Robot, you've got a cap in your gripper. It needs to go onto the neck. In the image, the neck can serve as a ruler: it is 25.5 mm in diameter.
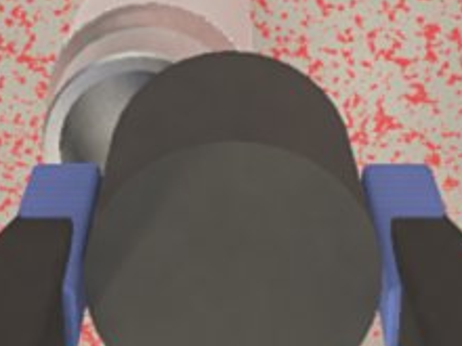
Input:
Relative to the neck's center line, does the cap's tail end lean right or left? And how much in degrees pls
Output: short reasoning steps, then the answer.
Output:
Leading end at [230, 168]
30 mm back along its center line: [232, 276]
If it were straight, that would be at [228, 275]
The difference has a component of 4.2 px right
At about 9.96 px/mm, that's 4.2 / 9.96 = 0.4 mm
Its tail end leans asin(0.4 / 30) = 1° that way, so its leading end points left
=> right, 1°
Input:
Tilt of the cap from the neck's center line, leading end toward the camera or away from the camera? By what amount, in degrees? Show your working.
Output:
Leading end at [230, 168]
30 mm back along its center line: [232, 276]
If it were straight, that would be at [228, 275]
The difference has a component of 1.1 px away from the camera
At about 8.97 px/mm, that's 1.1 / 8.97 = 0.1 mm
Its tail end leans asin(0.1 / 30) = 0° that way
=> 0°
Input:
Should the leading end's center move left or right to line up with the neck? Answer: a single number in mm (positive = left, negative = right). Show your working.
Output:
Leading end at [230, 168], neck at [141, 150]
Gap along the axis ≈ 5.8 mm
Pushed straight on, it lands at [230, 151]
Its miss has a component of 88.5 px right
Scale that way ≈ 7.93 px/mm
Offset = 88.5 / 7.93 = 11.2 mm
=> 11.2
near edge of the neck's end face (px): [150, 57]
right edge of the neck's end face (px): [237, 160]
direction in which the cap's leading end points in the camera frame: [-0.01, -0.40, 0.92]
